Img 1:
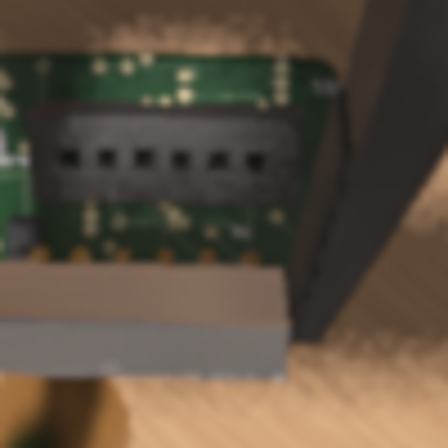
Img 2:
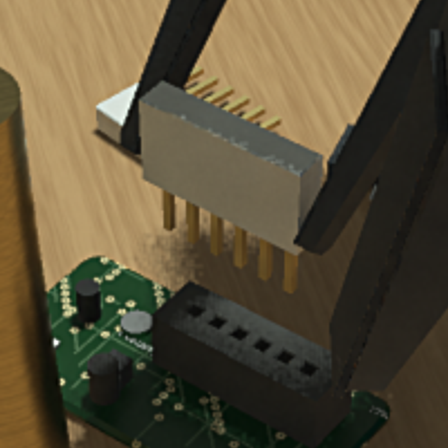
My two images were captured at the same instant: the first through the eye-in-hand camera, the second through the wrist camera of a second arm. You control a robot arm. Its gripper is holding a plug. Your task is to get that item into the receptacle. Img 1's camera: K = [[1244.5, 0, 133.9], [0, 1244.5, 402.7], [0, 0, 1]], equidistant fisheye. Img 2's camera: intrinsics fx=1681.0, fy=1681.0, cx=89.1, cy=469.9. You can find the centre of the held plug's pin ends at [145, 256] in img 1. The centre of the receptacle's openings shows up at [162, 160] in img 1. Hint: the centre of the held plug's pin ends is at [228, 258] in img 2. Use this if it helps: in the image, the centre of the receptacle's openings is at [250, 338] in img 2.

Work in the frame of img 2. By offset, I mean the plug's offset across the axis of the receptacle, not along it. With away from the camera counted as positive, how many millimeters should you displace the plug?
5.1 mm

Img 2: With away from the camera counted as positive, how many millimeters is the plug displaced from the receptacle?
-5.1 mm

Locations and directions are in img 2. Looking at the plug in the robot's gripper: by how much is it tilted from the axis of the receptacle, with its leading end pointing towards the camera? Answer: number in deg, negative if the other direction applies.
-2

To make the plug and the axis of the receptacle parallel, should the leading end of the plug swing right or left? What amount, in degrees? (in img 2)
0°

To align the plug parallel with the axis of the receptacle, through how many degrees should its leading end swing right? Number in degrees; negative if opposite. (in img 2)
0

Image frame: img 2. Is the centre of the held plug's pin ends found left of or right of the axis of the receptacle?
Left
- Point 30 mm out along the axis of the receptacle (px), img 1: [144, 216]
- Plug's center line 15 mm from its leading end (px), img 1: [136, 301]
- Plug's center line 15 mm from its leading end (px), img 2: [228, 191]
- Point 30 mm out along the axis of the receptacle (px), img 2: [254, 212]
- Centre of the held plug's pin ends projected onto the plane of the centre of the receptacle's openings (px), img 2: [227, 358]
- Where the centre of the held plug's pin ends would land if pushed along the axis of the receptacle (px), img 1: [159, 206]
